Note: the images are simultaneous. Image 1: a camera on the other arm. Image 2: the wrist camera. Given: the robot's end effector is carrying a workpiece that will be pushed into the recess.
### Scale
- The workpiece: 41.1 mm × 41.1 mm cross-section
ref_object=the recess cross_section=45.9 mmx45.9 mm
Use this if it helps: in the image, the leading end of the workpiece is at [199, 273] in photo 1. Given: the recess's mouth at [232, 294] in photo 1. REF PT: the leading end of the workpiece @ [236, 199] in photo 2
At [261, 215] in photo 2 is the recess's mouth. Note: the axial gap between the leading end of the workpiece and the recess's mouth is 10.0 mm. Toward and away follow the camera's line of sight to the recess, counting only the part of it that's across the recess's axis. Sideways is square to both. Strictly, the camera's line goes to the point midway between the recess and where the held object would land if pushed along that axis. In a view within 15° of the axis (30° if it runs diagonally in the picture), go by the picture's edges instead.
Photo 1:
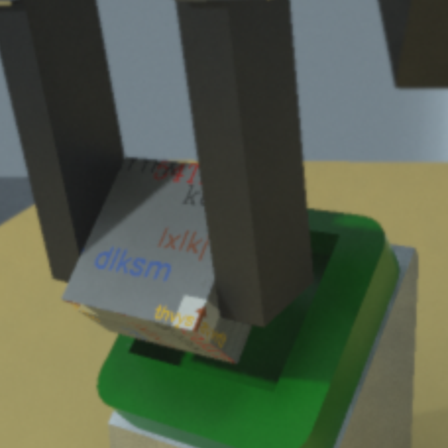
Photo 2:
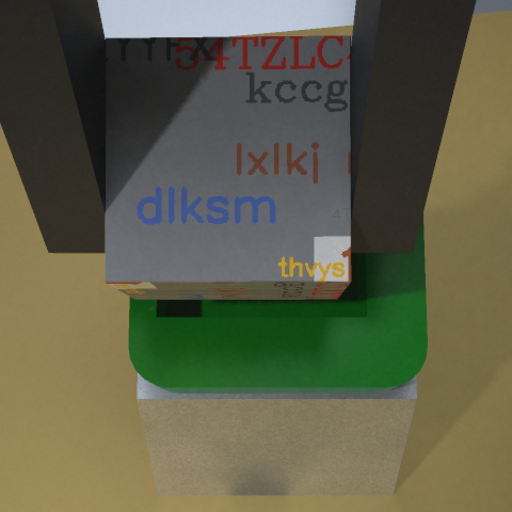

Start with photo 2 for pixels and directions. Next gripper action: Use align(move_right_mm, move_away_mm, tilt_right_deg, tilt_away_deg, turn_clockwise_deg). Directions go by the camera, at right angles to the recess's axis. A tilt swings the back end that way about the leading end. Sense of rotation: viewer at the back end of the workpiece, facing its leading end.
align(5.1, 0.2, 1, 6, 0)
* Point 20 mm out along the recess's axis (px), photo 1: [200, 254]
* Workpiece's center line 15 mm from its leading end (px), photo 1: [170, 247]
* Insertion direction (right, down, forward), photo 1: [0.40, 0.52, 0.76]
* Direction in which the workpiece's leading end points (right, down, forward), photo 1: [0.45, 0.43, 0.78]
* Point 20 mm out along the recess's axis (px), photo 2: [260, 173]
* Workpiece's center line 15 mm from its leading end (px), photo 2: [230, 172]
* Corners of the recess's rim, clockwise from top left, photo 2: [160, 118], [362, 118], [367, 317], [156, 317]
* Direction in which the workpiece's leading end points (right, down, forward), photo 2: [0.02, 0.01, 1.00]
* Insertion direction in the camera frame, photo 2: [0.00, 0.12, 0.99]
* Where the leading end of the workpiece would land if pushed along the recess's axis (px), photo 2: [238, 218]
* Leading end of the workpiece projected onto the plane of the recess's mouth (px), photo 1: [215, 293]
